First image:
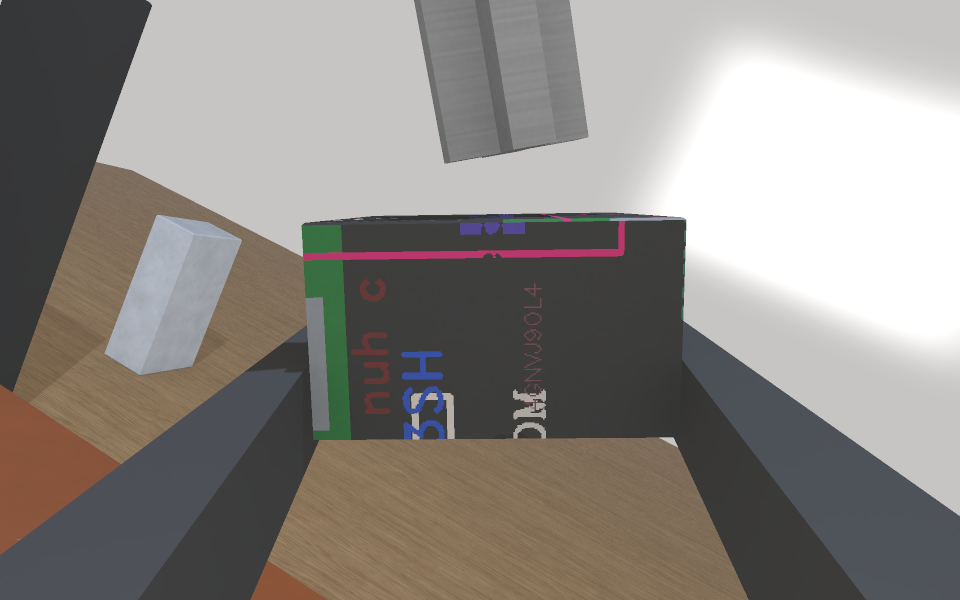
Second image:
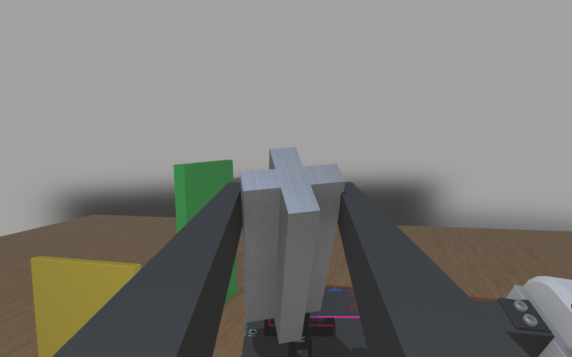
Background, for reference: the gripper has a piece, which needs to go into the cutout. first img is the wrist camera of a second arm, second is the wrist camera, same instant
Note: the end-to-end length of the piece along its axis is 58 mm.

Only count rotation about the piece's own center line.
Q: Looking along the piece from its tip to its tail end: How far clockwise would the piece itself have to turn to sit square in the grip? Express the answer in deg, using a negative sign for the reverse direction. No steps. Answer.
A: -12

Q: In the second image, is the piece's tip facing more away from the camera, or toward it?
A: away

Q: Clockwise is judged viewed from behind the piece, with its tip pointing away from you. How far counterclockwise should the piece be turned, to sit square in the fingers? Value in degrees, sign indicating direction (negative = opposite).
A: -12
